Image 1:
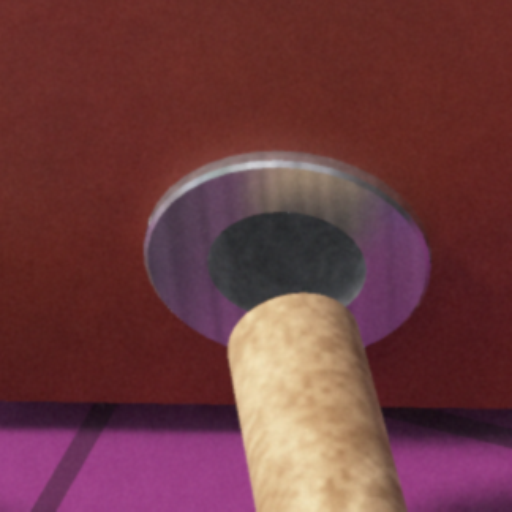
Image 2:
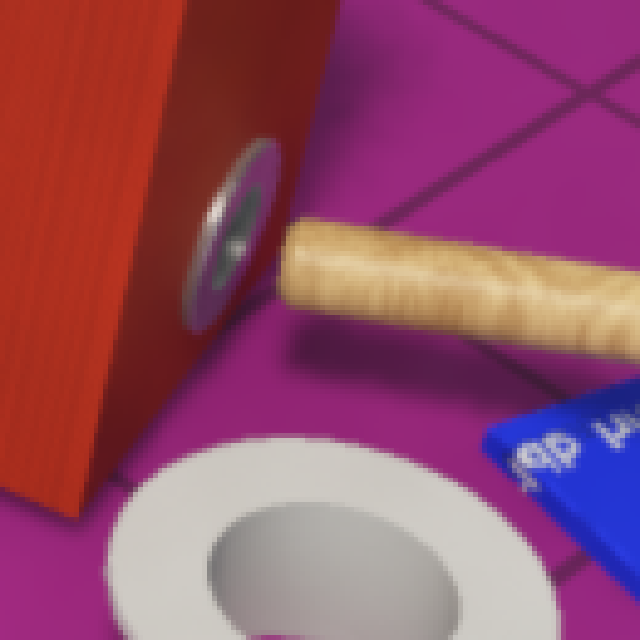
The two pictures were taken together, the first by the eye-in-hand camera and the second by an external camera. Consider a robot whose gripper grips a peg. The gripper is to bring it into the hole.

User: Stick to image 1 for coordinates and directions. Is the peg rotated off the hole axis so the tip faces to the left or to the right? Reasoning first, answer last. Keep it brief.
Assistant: Tip at (291, 331)
10 mm back along its center line: (309, 413)
If it were straight, that would be at (280, 421)
The difference has a component of 27.5 px to the right
At about 11.92 px/mm, that's 27.5 / 11.92 = 2.3 mm
Its back end leans asin(2.3 / 10) = 13° that way, so its tip points to the left
Answer: left
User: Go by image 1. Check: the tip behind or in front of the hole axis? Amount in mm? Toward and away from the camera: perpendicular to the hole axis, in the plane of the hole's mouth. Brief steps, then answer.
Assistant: Image 1: tip at (291, 331), hole at (287, 268)
Image 2: tip at (283, 260), hole at (237, 237)
Let g be the gap along the axis, d the offset away from image 1's camera, and s the offset to the right in image 1
s ≈ 1.1 mm
In image 1 it looks 5.5 mm out along the axis: 0.73 g + 0.68 d = 5.5
In image 2 it looks 0.5 mm across the axis (down is positive): 0.87 d - 0.5 s = 0.5
Solving: g = 6.4 mm, d = 1.2 mm
Answer: 1.2 mm behind
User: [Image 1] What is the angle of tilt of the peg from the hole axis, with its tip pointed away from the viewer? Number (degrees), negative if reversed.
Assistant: 7
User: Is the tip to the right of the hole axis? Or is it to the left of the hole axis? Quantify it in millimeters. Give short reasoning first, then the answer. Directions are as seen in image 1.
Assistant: Tip at (291, 331), hole at (287, 268)
Gap along the axis ≈ 6.4 mm
Pushed straight in, it lands at (297, 278)
Its miss has a component of 11.6 px to the right
Scale that way ≈ 11.03 px/mm
Offset = 11.6 / 11.03 = 1.1 mm
Answer: 1.1 mm right
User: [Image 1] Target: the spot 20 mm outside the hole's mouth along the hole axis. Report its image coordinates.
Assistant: (265, 446)
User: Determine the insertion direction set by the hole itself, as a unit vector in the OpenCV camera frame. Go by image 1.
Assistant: [0.02, -0.65, 0.76]
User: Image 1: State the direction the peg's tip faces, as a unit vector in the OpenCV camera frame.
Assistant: [-0.23, -0.57, 0.79]
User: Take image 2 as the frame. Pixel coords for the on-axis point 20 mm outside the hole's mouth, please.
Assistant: (383, 295)
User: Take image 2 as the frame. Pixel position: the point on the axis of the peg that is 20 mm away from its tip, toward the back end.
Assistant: (442, 286)
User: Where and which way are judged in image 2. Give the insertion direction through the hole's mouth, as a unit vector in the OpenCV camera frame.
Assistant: [-0.86, -0.38, 0.34]
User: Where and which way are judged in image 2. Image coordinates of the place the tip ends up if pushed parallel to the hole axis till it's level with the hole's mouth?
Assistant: (237, 242)
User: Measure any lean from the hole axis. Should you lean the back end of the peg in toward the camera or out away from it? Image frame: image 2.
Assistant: toward
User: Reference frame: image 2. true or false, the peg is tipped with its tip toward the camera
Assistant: true
